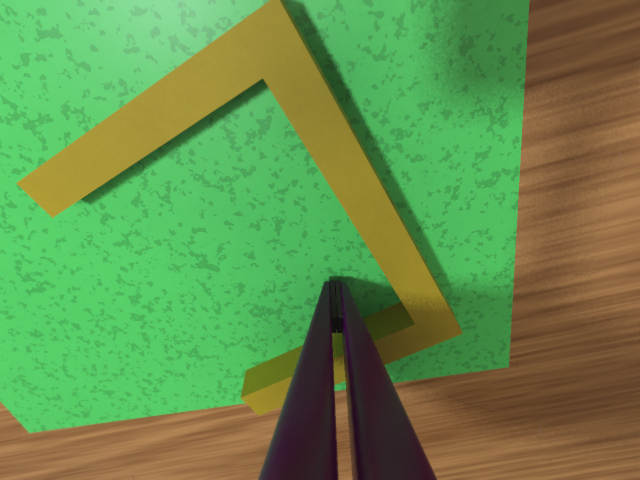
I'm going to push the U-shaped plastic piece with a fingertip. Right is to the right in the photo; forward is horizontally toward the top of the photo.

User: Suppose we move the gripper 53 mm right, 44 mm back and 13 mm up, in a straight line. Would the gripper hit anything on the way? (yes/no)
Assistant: yes
